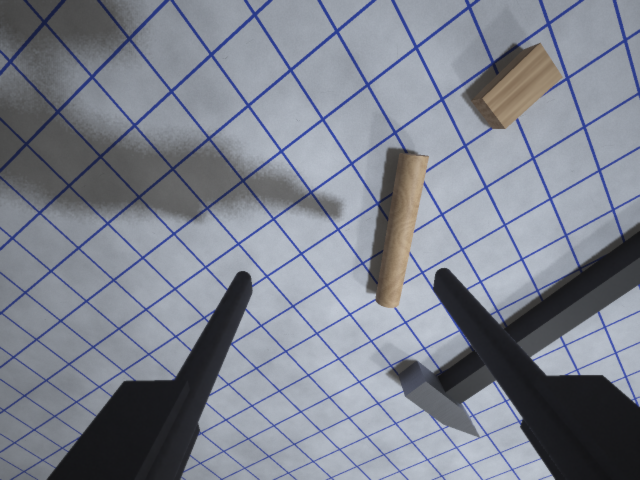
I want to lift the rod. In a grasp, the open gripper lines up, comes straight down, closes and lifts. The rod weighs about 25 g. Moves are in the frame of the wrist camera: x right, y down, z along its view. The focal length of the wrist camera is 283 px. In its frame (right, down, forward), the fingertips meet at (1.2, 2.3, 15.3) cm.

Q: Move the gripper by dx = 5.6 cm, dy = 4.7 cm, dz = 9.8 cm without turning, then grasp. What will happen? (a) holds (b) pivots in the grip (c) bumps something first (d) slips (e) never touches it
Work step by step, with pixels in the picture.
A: Open fingertips: (341, 319) and (452, 317)
Their height above the table: 1.6 cm
Way in: clear.
Between the pads: nothing. They close 0.6 cm to the side of it.
Answer: e
